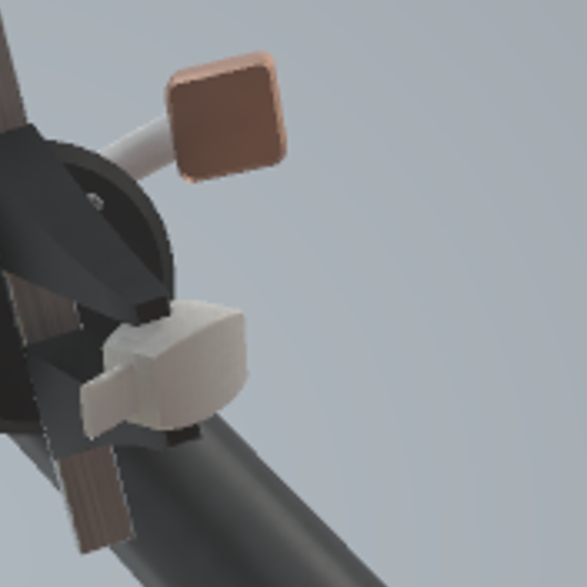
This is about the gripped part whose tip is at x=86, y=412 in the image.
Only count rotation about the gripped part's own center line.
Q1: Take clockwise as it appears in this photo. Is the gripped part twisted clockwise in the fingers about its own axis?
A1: Yes
